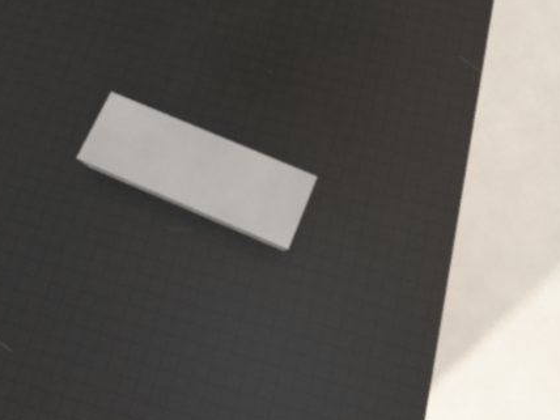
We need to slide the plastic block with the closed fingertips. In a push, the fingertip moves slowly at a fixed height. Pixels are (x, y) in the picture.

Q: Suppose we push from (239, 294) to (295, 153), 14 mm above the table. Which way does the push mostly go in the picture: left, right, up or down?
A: up

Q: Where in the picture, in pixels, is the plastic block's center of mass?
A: (197, 171)

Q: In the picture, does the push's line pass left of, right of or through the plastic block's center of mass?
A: Right of it

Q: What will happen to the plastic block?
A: It slides, and turns counterclockwise by about 45° (seen from above).
